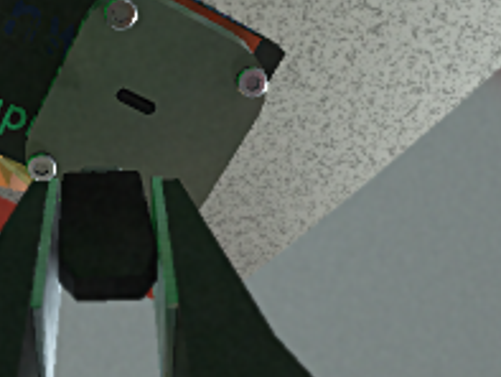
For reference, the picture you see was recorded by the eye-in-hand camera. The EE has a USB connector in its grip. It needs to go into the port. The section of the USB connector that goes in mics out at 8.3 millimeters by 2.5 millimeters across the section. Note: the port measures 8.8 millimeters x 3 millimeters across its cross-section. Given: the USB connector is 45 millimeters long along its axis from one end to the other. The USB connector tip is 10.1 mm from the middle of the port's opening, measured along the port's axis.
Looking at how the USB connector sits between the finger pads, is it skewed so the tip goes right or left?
Left
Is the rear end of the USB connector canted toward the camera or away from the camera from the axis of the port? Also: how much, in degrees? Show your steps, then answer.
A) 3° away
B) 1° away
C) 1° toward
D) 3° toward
Tip at (100, 172)
30 mm back along its center line: (105, 239)
If it were straight, that would be at (93, 249)
The difference has a component of 9.9 px toward the camera
At about 5.45 px/mm, that's 9.9 / 5.45 = 1.8 mm
Its rear end leans asin(1.8 / 30) = 3° that way, so its tip points away from the camera
Answer: D
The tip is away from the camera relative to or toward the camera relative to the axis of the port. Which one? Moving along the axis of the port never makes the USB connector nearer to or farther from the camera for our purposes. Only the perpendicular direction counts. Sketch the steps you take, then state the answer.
Tip at (100, 172), port at (136, 101)
Gap along the axis ≈ 10.1 mm
Pushed straight in, it lands at (102, 152)
Its miss has a component of 52.1 px away from the camera
Scale that way ≈ 4.49 px/mm
Offset = 52.1 / 4.49 = 11.6 mm
Answer: Away
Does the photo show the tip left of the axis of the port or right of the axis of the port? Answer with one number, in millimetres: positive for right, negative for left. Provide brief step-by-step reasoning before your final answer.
Tip at (100, 172), port at (136, 101)
Gap along the axis ≈ 10.1 mm
Pushed straight in, it lands at (102, 152)
Its miss has a component of 32.5 px left
Scale that way ≈ 4.79 px/mm
Offset = 32.5 / 4.79 = 6.8 mm
Answer: -6.8
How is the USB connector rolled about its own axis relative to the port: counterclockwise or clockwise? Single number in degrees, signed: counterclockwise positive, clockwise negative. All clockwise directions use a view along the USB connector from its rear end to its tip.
28
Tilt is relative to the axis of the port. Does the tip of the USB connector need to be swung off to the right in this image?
Yes.
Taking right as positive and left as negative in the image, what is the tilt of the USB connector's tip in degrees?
-4°
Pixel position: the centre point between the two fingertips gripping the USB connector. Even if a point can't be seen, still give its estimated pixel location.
(105, 218)
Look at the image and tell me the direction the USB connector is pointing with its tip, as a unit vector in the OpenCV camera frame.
[-0.04, -0.42, 0.91]
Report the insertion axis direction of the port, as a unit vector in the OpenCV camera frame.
[0.02, -0.47, 0.88]
